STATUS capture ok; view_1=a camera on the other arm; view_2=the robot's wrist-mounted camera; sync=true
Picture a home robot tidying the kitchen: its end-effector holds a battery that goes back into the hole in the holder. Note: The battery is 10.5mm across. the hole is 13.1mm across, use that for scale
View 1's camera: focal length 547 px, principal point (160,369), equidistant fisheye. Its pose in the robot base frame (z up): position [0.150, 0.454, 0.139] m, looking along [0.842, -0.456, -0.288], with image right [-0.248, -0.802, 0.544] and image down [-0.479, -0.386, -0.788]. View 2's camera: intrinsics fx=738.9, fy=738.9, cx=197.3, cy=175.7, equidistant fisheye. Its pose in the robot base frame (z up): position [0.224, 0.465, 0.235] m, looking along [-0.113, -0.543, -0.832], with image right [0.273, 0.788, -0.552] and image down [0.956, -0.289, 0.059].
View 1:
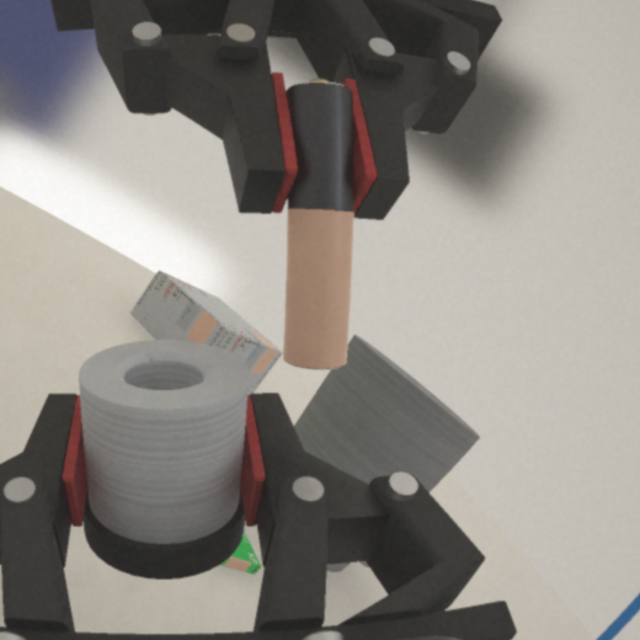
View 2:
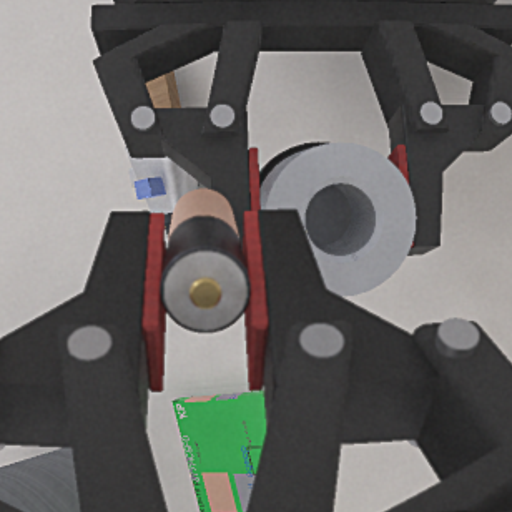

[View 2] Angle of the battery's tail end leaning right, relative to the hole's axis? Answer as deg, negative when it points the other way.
0

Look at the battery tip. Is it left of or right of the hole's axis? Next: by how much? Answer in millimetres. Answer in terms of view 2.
Left, 24.6 mm

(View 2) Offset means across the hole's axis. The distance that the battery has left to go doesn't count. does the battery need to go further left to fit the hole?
no

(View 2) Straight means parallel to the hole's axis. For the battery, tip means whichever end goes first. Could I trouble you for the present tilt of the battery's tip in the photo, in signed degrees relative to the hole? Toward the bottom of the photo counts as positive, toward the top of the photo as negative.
-8°

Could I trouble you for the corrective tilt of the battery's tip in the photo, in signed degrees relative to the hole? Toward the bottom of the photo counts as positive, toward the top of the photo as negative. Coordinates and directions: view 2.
+8°
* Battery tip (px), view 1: (314,362)
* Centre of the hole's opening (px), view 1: (163,369)
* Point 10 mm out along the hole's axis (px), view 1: (163,310)
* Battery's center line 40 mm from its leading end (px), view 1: (320,113)
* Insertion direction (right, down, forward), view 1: [0.01, 0.92, 0.40]
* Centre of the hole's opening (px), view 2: (341,220)
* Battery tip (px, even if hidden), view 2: (202,218)
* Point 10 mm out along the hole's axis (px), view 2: (353,222)
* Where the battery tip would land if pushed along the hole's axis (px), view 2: (202,217)
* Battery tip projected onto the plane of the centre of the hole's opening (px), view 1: (313,371)
